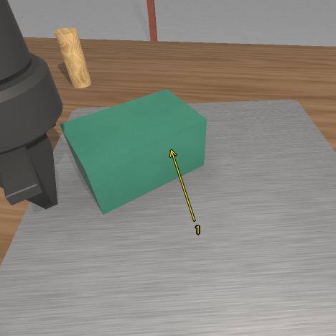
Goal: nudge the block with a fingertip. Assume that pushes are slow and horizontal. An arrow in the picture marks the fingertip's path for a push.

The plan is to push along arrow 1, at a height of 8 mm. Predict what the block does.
It slides, and turns counterclockwise by about 35° (seen from above).
